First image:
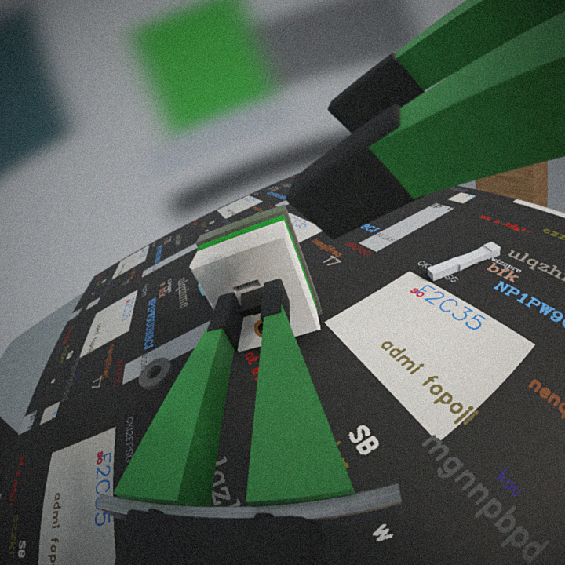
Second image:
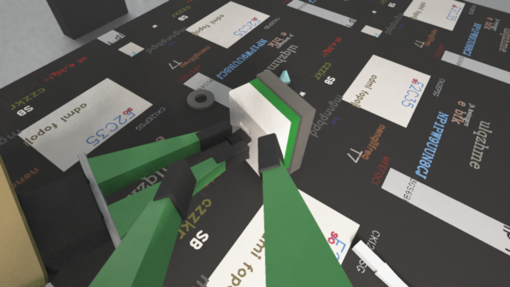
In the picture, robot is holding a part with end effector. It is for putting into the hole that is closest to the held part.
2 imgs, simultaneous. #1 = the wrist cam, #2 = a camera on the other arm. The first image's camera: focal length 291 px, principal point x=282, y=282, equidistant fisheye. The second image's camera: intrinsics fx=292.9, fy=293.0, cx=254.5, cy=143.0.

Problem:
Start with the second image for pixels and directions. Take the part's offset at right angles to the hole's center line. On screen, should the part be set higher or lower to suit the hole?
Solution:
higher

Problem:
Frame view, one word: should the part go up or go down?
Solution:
up

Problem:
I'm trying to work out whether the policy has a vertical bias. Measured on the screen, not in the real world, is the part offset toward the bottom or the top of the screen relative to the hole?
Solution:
Bottom

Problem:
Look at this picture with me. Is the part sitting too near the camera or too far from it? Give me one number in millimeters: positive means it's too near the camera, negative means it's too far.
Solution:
-2.2 mm

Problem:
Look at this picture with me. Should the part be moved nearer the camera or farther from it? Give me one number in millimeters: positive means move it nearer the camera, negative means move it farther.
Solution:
+2.2 mm

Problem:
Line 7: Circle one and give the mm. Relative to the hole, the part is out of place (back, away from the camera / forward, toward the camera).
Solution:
Back, away from the camera, 2.2 mm

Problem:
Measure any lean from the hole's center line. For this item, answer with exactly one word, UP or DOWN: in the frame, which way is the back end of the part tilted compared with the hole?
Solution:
DOWN

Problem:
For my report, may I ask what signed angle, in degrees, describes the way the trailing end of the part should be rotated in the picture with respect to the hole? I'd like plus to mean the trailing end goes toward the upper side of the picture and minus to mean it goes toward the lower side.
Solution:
+6°
